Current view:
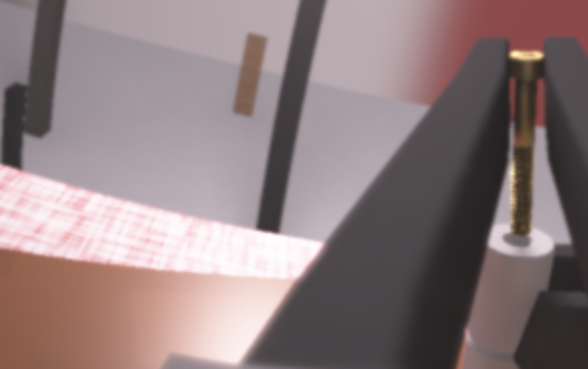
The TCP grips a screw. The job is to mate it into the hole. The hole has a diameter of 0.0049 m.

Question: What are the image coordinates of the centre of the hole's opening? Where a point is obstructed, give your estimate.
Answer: [518, 239]

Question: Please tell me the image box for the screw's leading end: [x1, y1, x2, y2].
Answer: [509, 227, 531, 237]

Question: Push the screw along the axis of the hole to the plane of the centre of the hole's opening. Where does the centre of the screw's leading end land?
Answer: [518, 242]

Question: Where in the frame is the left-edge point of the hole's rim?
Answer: [505, 237]

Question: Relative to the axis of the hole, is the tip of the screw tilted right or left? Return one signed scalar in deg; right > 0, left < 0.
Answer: 6

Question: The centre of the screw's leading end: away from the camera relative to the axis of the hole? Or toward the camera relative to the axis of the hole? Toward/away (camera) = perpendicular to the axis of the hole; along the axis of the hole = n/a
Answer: Toward

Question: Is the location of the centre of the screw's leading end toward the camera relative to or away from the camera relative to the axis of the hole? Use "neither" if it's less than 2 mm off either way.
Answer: neither

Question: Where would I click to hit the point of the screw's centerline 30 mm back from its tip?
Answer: [526, 70]

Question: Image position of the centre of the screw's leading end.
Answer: [520, 232]

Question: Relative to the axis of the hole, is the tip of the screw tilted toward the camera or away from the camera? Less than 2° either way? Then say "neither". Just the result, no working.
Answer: neither

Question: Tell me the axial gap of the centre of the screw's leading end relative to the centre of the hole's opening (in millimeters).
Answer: 2 mm

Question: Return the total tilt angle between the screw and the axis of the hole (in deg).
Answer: 6°
